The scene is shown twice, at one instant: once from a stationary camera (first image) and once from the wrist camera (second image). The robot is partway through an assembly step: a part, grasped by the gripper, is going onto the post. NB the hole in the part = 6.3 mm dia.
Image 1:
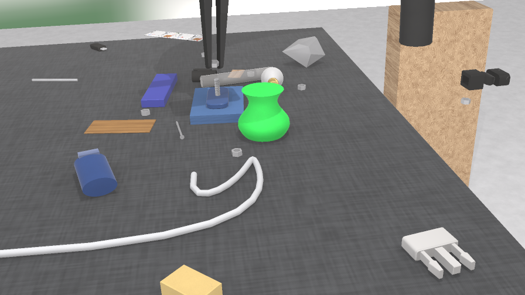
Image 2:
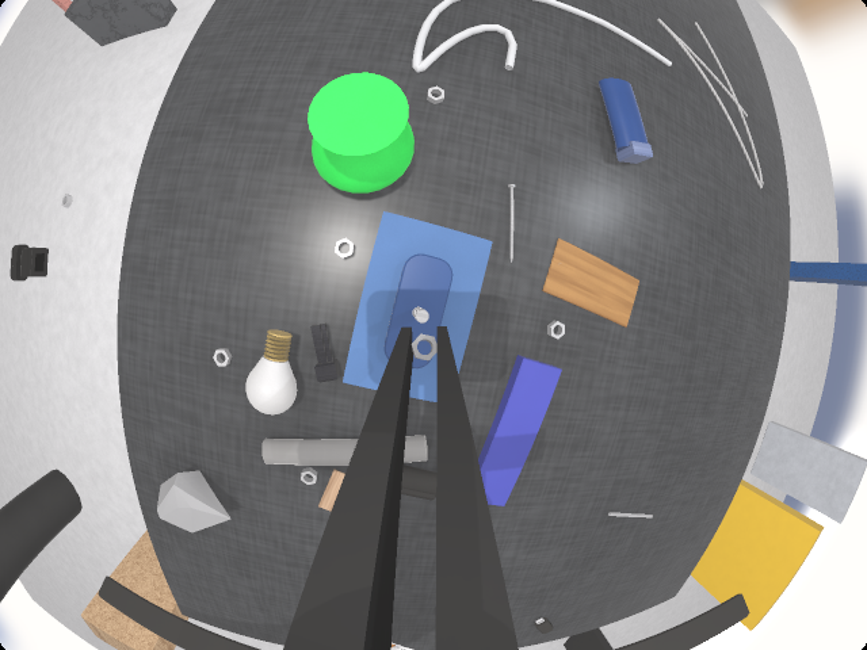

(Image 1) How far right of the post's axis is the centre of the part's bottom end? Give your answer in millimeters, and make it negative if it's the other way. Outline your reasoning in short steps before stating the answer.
Leading end at (214, 65), post at (216, 78)
Gap along the axis ≈ 12.5 mm
Pushed straight on, it lands at (215, 75)
Its miss has a component of 1.1 px left
Scale that way ≈ 0.85 px/mm
Offset = 1.1 / 0.85 = 1.3 mm
So: -1.3

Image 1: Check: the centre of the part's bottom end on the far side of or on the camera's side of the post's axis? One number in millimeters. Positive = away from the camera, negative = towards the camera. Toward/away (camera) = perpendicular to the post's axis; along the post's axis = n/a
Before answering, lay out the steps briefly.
Leading end at (214, 65), post at (216, 78)
Gap along the axis ≈ 12.5 mm
Pushed straight on, it lands at (215, 75)
Its miss has a component of 3.2 px away from the camera
Scale that way ≈ 0.27 px/mm
Offset = 3.2 / 0.27 = 11.9 mm
So: 11.9

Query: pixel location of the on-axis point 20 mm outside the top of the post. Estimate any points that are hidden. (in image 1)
(215, 62)

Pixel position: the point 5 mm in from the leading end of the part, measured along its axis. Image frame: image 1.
(214, 61)

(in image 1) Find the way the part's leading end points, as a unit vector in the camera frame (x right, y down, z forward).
[-0.03, 0.76, 0.64]

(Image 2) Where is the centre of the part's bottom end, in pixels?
(423, 347)

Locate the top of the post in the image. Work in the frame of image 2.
(422, 316)

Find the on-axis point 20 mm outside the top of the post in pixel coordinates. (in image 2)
(428, 321)

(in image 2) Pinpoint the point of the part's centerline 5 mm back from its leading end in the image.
(425, 347)

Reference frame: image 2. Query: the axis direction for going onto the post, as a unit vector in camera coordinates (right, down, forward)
[-0.14, -0.12, 0.98]

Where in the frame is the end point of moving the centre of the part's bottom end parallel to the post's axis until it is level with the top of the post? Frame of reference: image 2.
(420, 342)

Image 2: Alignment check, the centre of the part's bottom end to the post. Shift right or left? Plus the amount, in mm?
Right, 1.0 mm

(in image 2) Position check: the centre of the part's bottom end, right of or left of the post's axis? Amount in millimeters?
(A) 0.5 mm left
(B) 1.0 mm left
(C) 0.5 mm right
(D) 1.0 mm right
B
